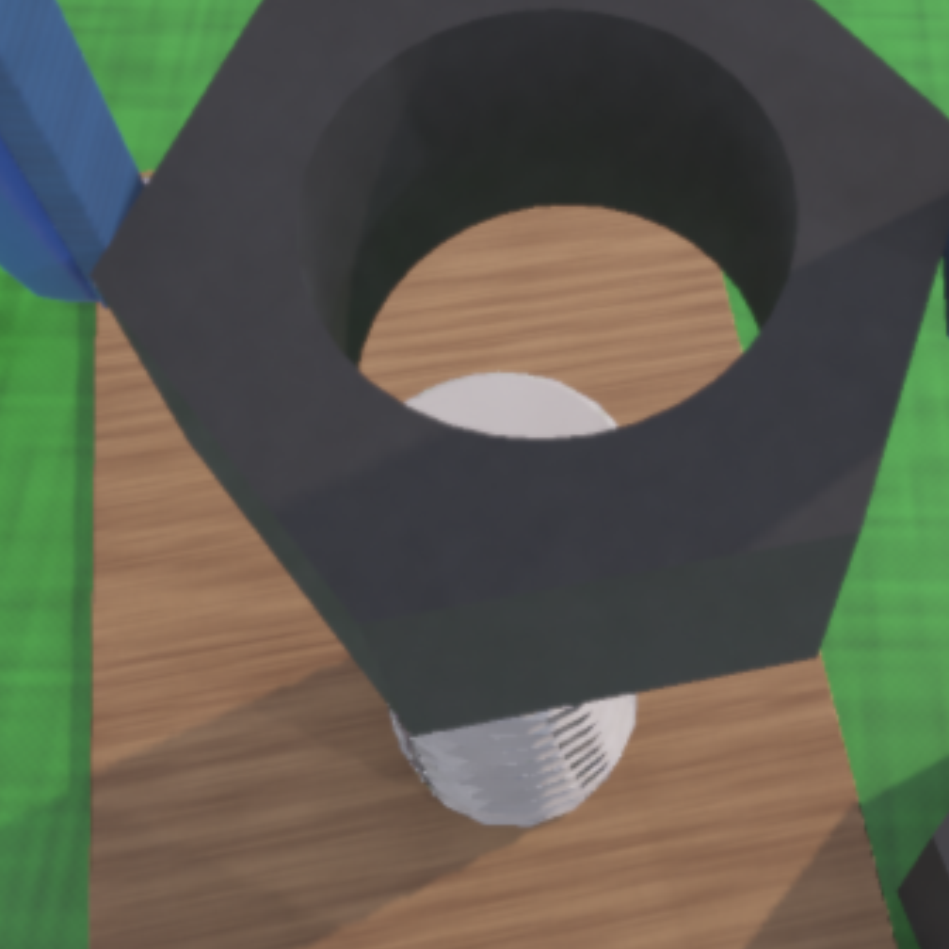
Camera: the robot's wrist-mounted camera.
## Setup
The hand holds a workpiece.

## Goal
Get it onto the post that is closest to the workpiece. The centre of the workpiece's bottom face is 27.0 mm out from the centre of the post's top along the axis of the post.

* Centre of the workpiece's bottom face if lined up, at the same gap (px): [472, 314]

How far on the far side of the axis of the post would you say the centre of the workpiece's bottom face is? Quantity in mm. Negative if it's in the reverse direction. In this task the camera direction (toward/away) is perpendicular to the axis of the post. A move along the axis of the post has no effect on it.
-5.3
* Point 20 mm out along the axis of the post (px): [478, 370]
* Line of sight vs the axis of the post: 25°
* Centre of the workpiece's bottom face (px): [563, 380]
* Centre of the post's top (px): [493, 501]

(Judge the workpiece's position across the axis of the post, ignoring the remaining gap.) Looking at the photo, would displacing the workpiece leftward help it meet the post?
Yes

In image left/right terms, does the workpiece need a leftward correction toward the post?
Yes

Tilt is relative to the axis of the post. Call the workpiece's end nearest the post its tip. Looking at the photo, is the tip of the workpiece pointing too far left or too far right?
It's pointing too far right.

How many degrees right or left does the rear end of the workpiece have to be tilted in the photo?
2° right.
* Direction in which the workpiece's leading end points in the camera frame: [-0.04, 0.54, 0.84]
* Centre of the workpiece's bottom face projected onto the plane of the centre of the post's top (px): [569, 560]
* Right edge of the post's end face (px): [636, 487]

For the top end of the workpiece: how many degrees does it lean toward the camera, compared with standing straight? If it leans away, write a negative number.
+4°

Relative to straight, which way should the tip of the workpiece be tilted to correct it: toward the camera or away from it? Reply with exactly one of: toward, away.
toward
